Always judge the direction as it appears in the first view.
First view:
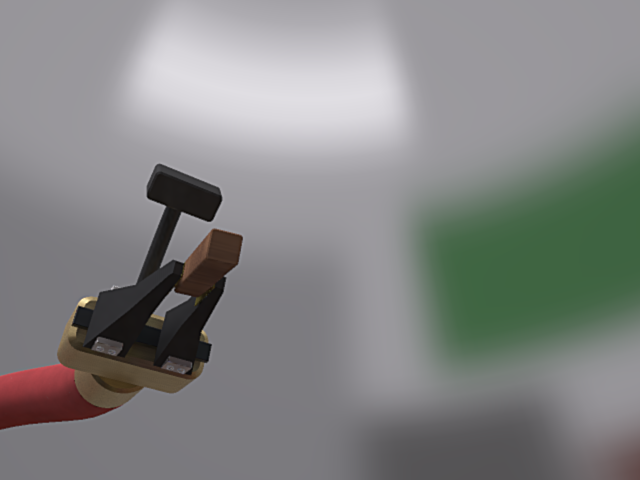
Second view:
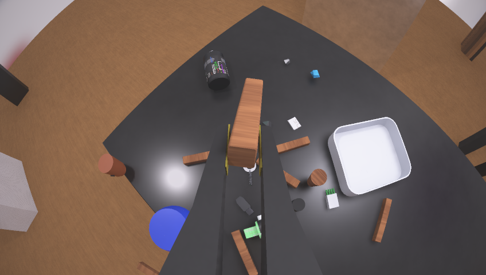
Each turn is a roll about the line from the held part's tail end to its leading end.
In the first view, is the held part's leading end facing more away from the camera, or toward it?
Toward
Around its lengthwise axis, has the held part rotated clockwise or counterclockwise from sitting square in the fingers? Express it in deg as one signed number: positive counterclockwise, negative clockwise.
+4
